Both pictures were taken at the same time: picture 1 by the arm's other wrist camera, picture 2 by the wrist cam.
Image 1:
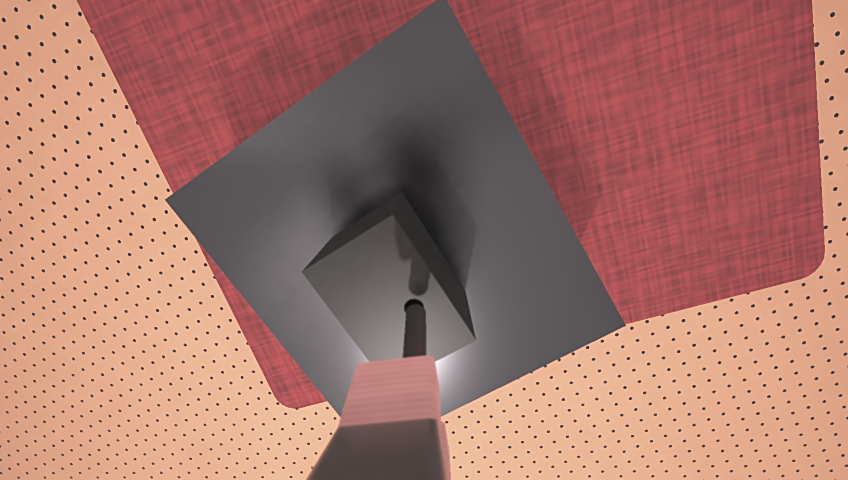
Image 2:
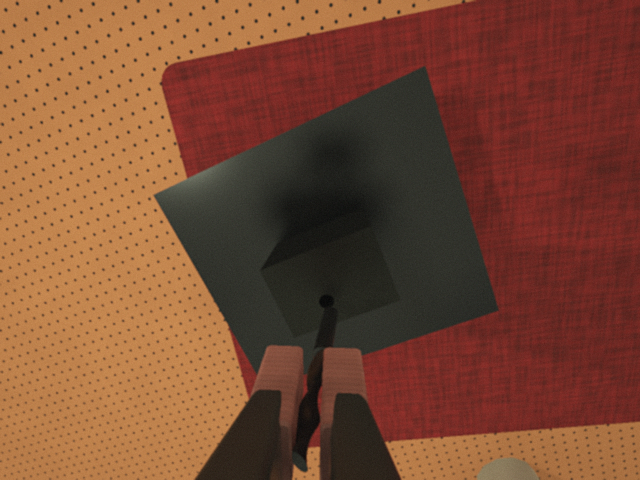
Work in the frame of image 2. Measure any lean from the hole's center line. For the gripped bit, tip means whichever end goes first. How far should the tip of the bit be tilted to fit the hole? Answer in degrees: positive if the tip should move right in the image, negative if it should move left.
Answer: -6°

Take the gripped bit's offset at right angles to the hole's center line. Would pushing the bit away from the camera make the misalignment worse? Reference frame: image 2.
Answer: Yes

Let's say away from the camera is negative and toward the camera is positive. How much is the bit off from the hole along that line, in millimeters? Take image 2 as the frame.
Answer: -1 mm

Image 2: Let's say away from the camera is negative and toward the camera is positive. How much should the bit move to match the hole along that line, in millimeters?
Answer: +1 mm

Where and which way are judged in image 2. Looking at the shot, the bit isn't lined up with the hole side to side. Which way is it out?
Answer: Right

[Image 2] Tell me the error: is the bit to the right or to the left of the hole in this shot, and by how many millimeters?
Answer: To the right, 2 millimeters

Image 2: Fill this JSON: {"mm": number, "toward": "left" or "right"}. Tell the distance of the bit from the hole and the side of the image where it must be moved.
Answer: {"mm": 2, "toward": "left"}
